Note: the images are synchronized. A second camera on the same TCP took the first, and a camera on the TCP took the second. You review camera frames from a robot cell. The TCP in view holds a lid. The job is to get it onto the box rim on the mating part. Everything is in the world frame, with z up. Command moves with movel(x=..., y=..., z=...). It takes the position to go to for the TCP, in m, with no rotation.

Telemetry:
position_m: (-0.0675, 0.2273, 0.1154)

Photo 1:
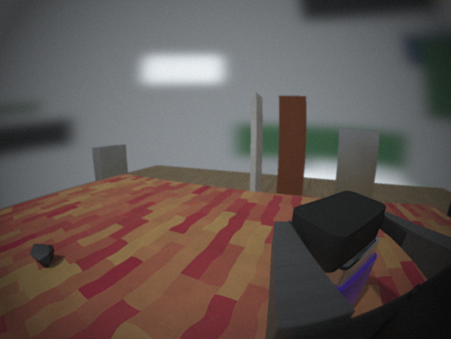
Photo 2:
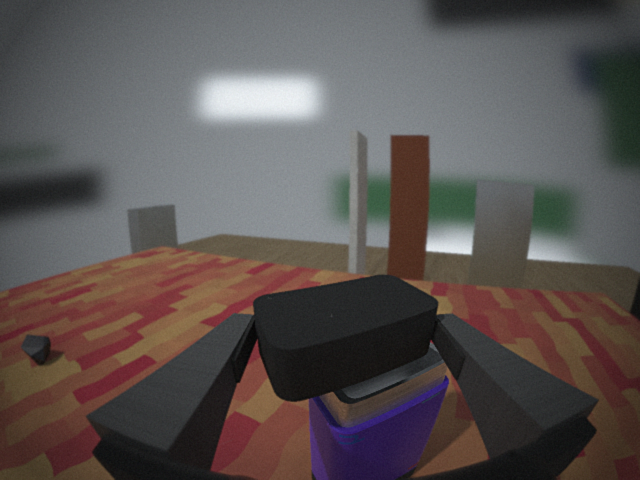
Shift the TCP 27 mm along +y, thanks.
movel(x=-0.0675, y=0.2543, z=0.1154)
